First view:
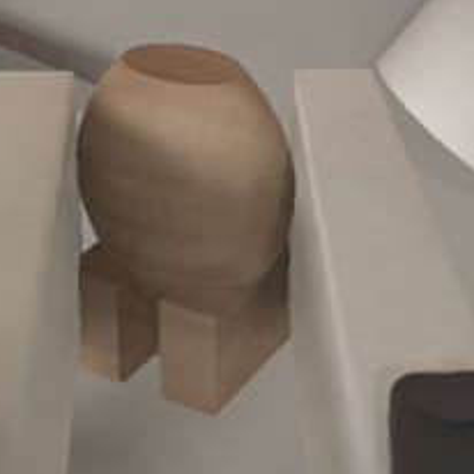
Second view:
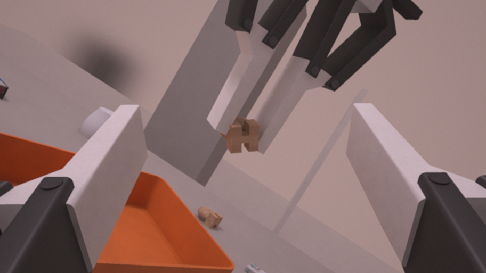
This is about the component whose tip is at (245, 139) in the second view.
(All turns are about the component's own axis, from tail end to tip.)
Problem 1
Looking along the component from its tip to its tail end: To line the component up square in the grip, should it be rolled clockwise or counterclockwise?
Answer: clockwise
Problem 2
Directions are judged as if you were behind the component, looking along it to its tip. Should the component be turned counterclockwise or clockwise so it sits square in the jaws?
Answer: counterclockwise
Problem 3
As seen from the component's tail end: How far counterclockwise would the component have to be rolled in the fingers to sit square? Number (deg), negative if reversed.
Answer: +32
